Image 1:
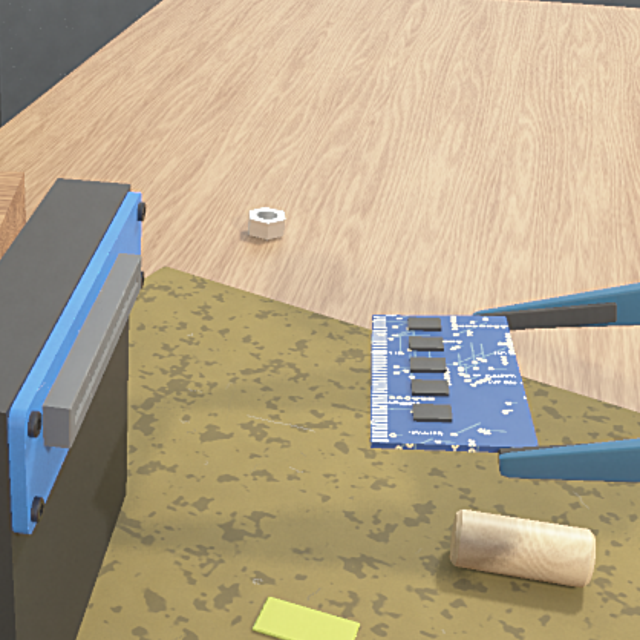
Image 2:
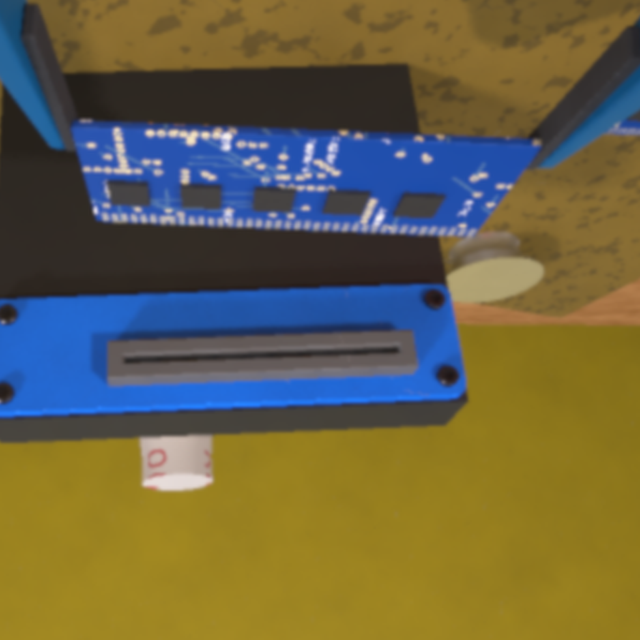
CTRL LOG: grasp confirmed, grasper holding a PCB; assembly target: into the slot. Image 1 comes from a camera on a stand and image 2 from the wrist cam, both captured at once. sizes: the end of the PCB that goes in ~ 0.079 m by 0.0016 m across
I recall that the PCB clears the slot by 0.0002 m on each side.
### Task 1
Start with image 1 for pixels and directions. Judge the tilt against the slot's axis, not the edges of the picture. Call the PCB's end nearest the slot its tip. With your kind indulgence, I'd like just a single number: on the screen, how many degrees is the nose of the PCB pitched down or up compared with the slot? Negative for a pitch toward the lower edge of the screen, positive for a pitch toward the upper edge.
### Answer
-5°

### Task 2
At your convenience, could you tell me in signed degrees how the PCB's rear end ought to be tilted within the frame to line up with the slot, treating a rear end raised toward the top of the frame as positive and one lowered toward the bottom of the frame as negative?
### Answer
-5°

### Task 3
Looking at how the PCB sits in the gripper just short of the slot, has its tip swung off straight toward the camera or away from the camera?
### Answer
Its tip has swung 2° away from the camera.

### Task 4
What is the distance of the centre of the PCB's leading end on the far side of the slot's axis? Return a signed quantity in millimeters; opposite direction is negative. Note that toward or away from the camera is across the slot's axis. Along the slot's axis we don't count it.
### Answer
1.4

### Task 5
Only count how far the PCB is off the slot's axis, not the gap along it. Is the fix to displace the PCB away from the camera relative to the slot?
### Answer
No

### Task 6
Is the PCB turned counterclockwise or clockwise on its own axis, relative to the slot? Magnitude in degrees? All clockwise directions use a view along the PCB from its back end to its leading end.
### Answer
5 degrees clockwise

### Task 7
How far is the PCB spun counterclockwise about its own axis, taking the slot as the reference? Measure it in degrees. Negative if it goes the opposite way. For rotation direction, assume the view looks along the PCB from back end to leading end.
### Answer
-5

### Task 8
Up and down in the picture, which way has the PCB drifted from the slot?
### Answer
Down

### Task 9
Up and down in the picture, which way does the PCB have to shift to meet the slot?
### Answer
Up
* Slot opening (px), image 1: (110, 341)
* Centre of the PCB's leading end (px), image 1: (371, 373)
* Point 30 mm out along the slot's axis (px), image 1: (218, 353)
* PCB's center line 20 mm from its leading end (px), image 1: (450, 375)
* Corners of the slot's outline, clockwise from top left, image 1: (137, 278), (137, 284), (76, 418), (76, 412)
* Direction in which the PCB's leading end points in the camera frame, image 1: [-0.97, -0.02, 0.24]
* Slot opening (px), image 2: (262, 353)
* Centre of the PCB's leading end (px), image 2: (284, 225)
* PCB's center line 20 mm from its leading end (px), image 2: (294, 181)
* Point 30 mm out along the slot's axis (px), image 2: (271, 310)
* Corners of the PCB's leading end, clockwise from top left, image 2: (106, 214), (464, 229), (464, 236), (105, 221)
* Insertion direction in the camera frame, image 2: [-0.01, 0.39, 0.92]
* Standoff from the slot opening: 70.3 mm
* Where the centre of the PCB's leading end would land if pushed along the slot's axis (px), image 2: (258, 349)
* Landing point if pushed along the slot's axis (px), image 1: (110, 344)

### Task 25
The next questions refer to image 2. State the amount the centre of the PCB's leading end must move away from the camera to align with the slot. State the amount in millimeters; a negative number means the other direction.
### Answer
-1.1

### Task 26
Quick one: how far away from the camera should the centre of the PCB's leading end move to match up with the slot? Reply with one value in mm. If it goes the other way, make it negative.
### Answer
-1.1
